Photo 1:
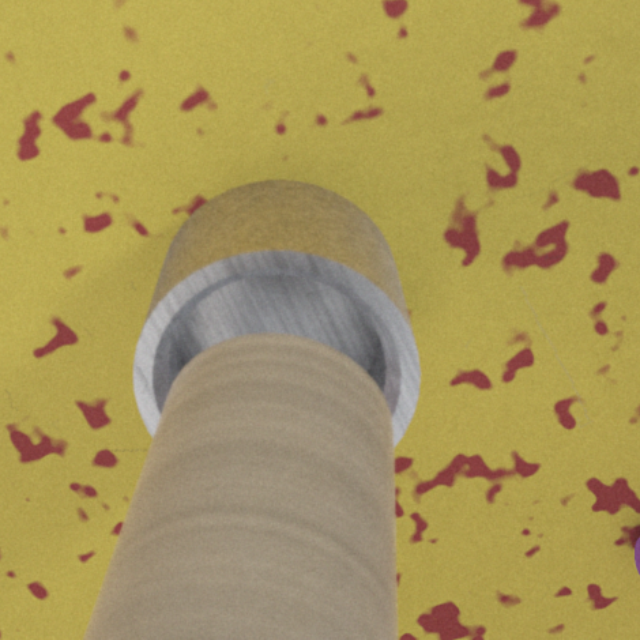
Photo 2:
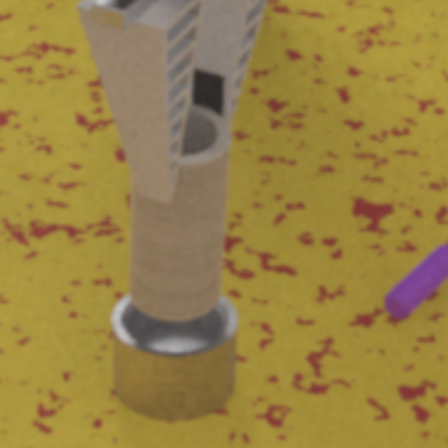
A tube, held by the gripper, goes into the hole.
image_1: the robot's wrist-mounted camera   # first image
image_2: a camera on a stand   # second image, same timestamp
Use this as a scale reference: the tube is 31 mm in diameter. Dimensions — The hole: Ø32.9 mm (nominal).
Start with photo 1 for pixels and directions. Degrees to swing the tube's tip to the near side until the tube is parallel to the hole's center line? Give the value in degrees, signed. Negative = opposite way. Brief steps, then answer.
Tip at [277, 429]
20 mm back along its center line: [258, 553]
If it were straight, that would be at [274, 543]
The difference has a component of 11.6 px to the far side
At about 7.24 px/mm, that's 11.6 / 7.24 = 1.6 mm
Its tail end leans asin(1.6 / 20) = 5° that way, so its tip points to the near side
So: -5

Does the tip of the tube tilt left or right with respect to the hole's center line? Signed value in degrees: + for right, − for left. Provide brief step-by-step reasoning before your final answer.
Tip at [277, 429]
20 mm back along its center line: [258, 553]
If it were straight, that would be at [274, 543]
The difference has a component of 16.5 px left
At about 8.88 px/mm, that's 16.5 / 8.88 = 1.9 mm
Its tail end leans asin(1.9 / 20) = 5° that way, so its tip points right
So: 5
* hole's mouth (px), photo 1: [276, 381]
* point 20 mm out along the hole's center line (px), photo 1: [273, 474]
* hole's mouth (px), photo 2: [174, 318]
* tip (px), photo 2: [174, 289]
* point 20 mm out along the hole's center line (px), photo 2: [175, 269]
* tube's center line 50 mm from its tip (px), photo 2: [180, 171]
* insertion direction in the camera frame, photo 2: [0.02, 0.73, 0.68]
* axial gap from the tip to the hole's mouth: 11.7 mm
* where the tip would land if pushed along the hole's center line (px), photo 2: [174, 317]
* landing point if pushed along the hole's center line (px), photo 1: [279, 379]
